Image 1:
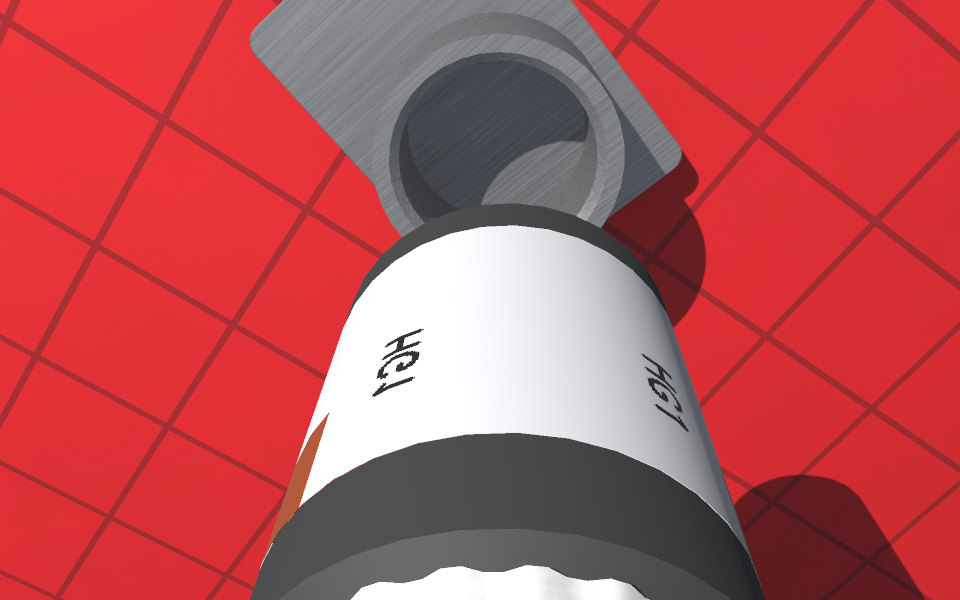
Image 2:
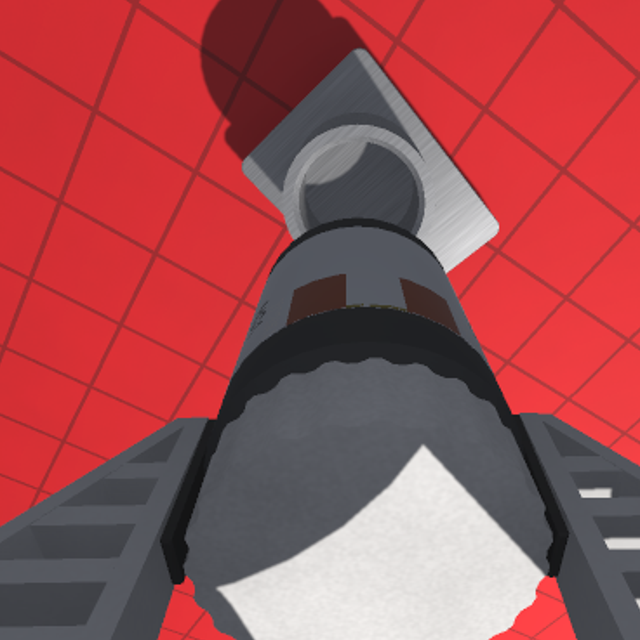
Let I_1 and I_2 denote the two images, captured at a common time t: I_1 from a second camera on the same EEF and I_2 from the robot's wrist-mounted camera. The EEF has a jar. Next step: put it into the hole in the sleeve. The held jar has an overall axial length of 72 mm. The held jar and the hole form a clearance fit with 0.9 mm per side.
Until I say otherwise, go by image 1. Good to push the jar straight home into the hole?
Yes. It's lined up and straight, so guide it straight in.
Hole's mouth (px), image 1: (498, 164)
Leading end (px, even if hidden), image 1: (507, 348)
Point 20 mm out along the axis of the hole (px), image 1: (499, 193)
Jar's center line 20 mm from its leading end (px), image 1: (507, 438)
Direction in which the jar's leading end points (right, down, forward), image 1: [0.03, -0.47, 0.88]
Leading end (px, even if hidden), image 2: (357, 307)
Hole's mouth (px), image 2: (359, 206)
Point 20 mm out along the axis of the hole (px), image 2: (358, 222)
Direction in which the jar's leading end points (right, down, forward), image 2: [-0.05, -0.47, 0.88]
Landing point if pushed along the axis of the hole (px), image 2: (358, 206)
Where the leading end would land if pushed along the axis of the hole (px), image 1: (498, 164)
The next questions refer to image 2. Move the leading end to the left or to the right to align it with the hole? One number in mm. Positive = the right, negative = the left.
0.1
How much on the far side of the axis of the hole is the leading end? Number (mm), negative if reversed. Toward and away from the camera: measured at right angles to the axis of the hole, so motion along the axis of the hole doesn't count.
0.1
